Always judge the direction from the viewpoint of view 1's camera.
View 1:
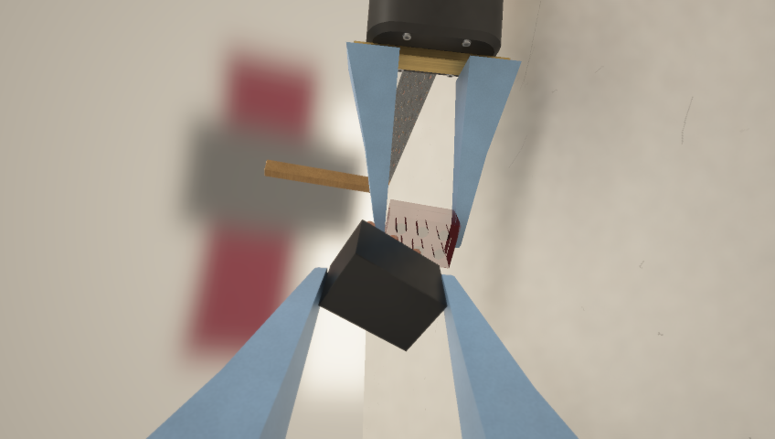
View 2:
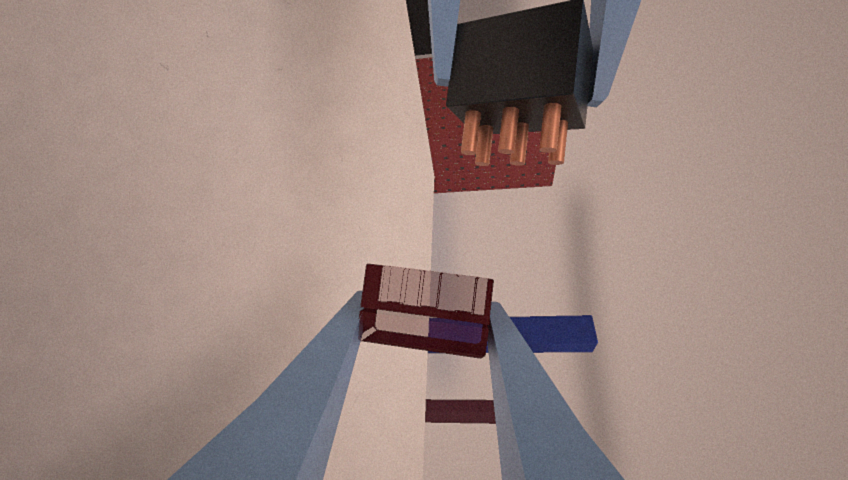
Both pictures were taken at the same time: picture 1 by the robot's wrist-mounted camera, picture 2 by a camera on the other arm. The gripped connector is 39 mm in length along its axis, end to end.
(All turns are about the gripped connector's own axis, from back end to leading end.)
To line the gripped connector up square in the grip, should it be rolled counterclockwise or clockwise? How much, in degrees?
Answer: counterclockwise, 30.4 degrees
